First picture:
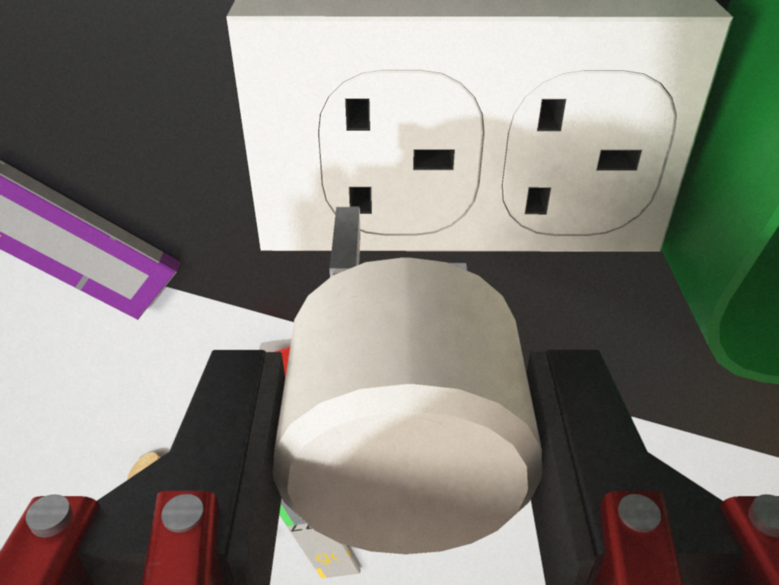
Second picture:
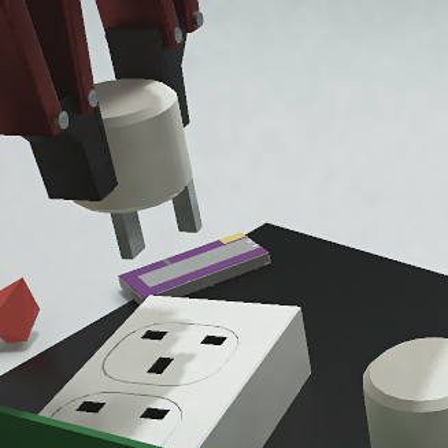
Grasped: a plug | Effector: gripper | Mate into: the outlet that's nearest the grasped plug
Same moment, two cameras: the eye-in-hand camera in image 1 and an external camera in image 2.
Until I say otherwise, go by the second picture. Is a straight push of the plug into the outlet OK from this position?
Yes. It's lined up and straight, so guide it straight in.
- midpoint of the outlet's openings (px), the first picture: [400, 159]
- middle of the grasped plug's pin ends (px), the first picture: [402, 270]
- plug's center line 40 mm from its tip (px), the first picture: [406, 447]
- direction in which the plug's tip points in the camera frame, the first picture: [0.00, -0.64, 0.76]
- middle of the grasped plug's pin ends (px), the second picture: [145, 242]
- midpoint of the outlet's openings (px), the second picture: [170, 353]
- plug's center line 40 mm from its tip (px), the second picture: [117, 121]
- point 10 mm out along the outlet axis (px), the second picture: [164, 326]
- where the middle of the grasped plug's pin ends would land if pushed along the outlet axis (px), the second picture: [170, 353]
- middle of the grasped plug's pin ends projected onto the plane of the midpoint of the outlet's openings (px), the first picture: [400, 159]
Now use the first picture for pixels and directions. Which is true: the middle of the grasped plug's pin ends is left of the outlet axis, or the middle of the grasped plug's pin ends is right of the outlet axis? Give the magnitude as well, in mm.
0 mm
